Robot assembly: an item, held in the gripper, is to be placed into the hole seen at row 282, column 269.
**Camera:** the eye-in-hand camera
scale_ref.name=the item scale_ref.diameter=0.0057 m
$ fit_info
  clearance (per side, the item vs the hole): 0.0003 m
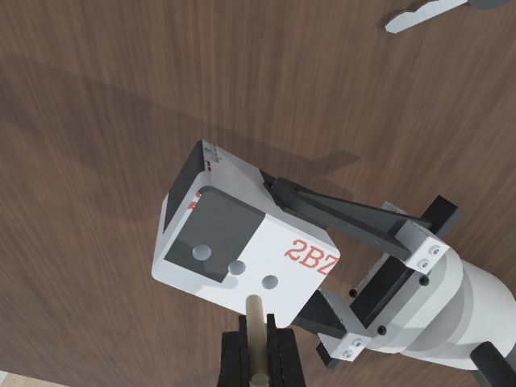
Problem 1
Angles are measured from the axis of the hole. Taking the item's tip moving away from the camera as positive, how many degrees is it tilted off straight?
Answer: 4°
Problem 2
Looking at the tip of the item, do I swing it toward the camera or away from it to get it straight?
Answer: Toward
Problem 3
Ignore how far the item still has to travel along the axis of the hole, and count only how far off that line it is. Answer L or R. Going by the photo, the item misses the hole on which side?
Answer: L
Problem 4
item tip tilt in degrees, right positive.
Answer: 5
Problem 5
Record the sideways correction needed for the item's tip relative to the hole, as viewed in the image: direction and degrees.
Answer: Left, 5°
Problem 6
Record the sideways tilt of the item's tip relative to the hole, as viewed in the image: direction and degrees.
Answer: Right, 5°
